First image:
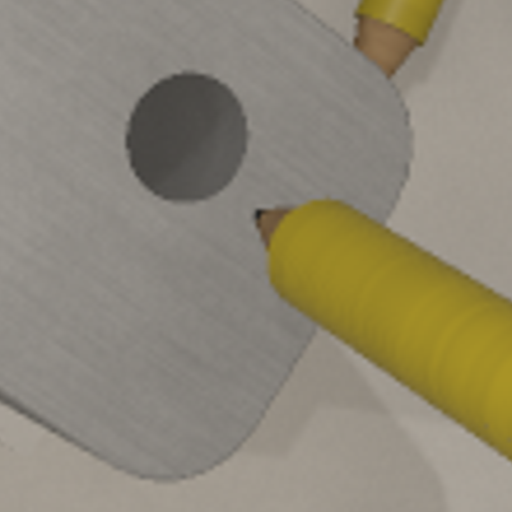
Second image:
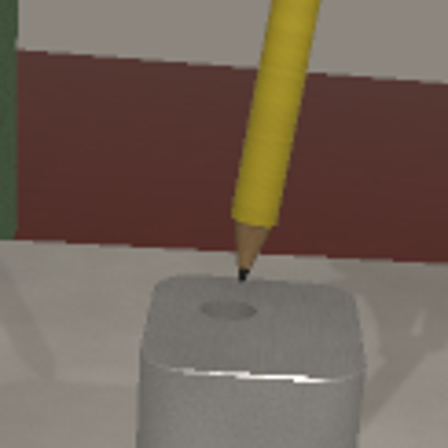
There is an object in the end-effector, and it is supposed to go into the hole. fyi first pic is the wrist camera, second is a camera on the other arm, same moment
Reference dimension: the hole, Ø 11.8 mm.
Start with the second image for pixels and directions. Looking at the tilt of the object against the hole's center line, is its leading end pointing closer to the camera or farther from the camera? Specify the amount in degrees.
4° closer

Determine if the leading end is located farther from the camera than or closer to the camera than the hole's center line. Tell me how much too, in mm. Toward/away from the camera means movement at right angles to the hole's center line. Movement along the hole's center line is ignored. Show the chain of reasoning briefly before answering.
The second image: leading end at x=241, y=282, hole at x=228, y=309
The first image: leading end at x=258, y=214, hole at x=187, y=137
Let g be the gap along the axis, d the offset away from the second image's camera, and s the offset to the right in the second image
s ≈ 2.4 mm
In the second image it looks 6.2 mm out along the axis: 0.94 g + 0.35 d = 6.2
In the first image it looks 7.7 mm out along the axis: 0.38 g + 0.86 d - 0.34 s = 7.7
Solving: g = 3.5 mm, d = 8.4 mm
Answer: 8.4 mm farther
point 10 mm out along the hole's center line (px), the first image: x=230, y=147
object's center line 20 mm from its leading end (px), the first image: x=349, y=273
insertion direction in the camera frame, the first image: [-0.47, 0.00, 0.88]
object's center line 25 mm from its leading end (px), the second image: x=263, y=169
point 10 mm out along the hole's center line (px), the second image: x=231, y=264
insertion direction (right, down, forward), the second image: [-0.11, 0.92, 0.38]
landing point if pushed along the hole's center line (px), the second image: x=240, y=297
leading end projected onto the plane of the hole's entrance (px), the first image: x=243, y=210

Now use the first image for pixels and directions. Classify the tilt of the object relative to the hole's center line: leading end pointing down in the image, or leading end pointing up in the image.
up
